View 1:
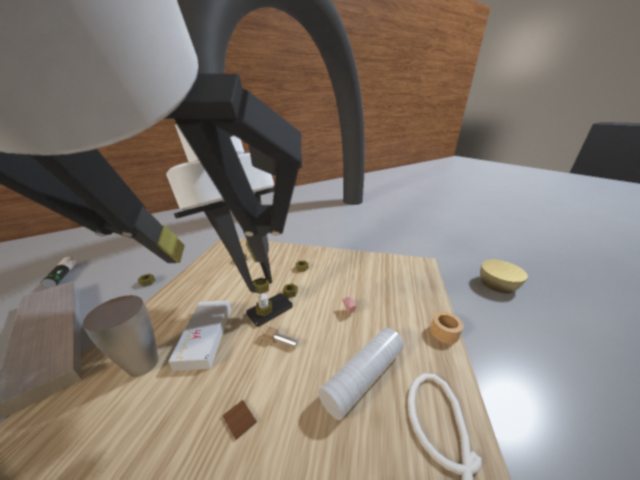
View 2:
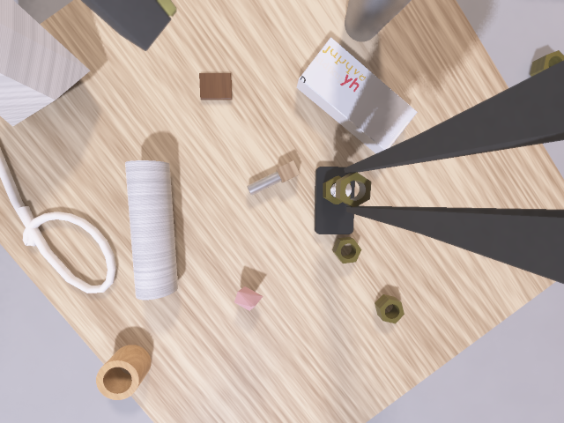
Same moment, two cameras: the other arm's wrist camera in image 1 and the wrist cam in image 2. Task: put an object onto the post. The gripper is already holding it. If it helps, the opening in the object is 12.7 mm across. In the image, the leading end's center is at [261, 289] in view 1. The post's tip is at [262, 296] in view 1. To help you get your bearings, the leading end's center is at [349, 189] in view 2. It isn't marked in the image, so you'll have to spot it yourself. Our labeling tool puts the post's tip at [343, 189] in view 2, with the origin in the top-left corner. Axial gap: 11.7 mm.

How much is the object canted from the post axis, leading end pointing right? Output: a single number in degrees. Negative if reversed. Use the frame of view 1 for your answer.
-5
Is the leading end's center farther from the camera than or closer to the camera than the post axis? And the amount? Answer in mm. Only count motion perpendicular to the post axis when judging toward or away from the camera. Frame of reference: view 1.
0 mm
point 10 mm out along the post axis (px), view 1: [261, 290]
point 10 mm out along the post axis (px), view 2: [348, 189]
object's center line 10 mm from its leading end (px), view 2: [355, 190]
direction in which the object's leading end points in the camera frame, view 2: [-0.05, -0.15, 0.99]
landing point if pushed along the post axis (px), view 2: [344, 189]
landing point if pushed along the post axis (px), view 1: [262, 296]
